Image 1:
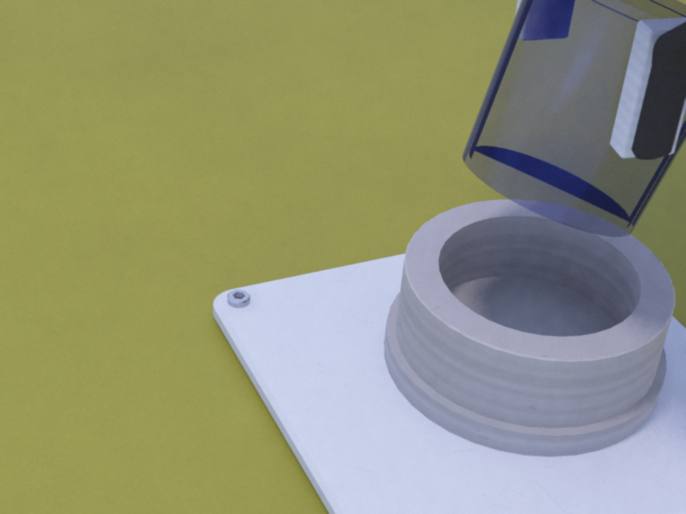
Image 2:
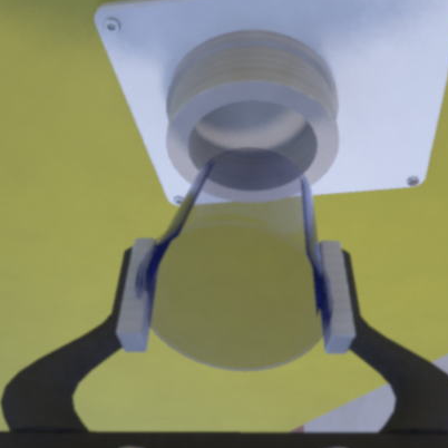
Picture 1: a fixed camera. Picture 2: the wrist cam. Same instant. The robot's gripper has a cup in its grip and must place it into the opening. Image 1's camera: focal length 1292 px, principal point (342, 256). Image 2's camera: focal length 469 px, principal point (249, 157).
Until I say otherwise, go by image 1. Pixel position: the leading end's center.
(547, 190)
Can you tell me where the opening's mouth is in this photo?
(539, 272)
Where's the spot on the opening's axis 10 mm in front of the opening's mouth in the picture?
(547, 231)
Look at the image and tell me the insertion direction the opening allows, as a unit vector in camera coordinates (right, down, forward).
[-0.08, 0.81, 0.58]
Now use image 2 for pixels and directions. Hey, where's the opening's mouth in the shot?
(252, 150)
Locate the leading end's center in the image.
(251, 202)
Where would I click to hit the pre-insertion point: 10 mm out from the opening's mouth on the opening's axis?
(252, 173)
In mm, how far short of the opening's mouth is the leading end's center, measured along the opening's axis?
19.7 mm
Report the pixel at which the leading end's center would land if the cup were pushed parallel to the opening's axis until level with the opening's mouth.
(251, 153)
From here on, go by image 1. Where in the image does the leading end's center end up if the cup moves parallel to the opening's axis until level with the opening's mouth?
(531, 272)
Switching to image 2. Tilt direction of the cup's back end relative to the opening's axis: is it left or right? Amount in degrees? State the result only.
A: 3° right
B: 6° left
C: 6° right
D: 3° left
B
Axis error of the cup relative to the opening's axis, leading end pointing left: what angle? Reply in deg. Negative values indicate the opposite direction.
-6
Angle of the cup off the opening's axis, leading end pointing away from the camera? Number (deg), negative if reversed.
20
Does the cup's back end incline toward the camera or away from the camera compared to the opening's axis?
toward
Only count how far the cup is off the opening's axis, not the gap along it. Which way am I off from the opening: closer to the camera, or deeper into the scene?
Deeper into the scene.
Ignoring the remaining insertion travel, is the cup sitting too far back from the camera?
Yes.
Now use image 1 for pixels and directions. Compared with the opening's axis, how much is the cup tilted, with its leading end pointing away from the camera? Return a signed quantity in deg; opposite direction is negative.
-16
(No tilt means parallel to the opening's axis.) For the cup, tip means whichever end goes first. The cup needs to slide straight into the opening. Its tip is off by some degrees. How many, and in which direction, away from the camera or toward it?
16 degrees, toward the camera.
